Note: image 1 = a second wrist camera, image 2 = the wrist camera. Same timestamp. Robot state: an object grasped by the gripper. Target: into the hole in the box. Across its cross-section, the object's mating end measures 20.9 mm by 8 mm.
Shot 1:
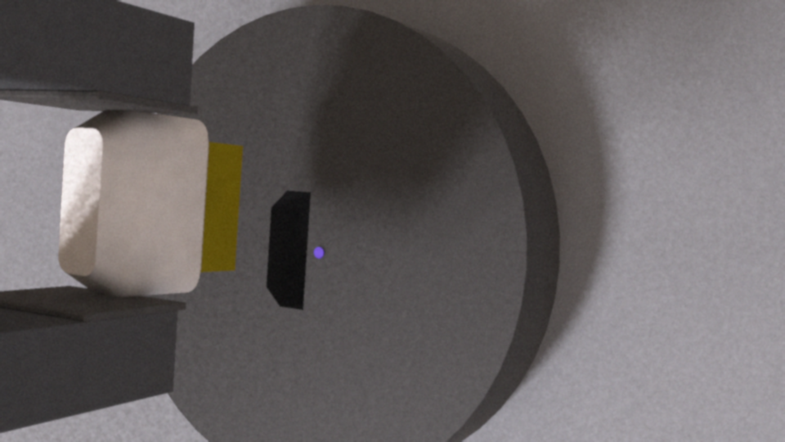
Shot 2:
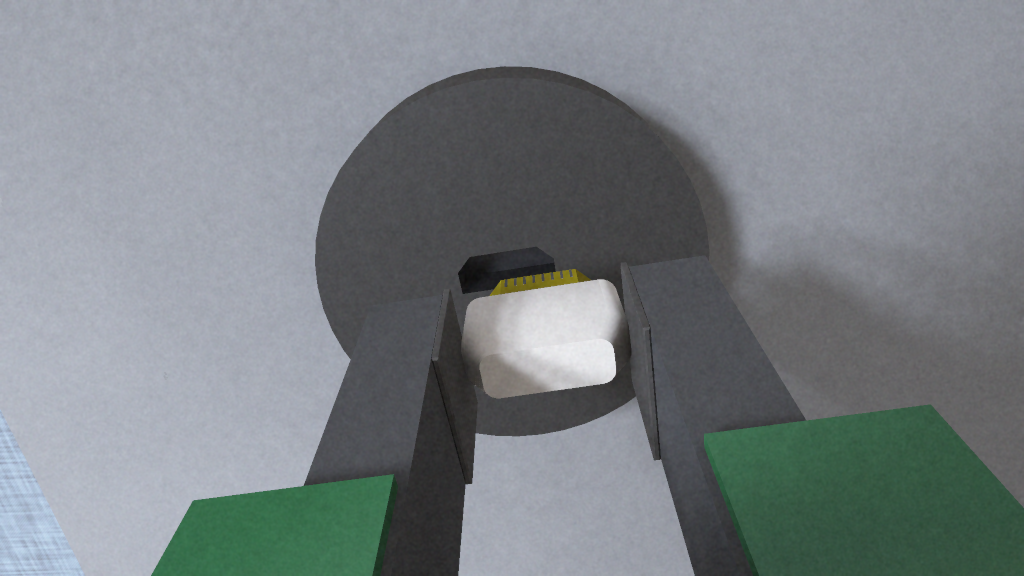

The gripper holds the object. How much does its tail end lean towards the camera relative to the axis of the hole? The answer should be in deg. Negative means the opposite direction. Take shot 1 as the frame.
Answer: -3
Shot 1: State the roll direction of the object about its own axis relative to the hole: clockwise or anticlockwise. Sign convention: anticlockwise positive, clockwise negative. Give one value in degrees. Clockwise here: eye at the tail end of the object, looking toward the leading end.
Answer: 0
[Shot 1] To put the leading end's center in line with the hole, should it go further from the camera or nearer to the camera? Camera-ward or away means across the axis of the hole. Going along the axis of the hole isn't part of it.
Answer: Nearer
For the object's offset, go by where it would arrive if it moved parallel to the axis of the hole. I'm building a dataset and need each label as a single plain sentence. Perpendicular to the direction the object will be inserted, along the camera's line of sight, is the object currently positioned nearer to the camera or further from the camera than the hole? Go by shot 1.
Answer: It is positioned further from the camera.
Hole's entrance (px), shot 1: [287, 249]
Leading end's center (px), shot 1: [222, 206]
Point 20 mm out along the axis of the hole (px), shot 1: [217, 251]
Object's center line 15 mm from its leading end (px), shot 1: [156, 204]
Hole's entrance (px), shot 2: [506, 269]
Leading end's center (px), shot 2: [541, 292]
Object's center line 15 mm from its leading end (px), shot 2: [544, 326]
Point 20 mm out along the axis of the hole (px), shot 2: [505, 312]
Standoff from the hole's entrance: 17.3 mm
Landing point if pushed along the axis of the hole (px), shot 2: [537, 257]
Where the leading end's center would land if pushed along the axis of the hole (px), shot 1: [282, 208]
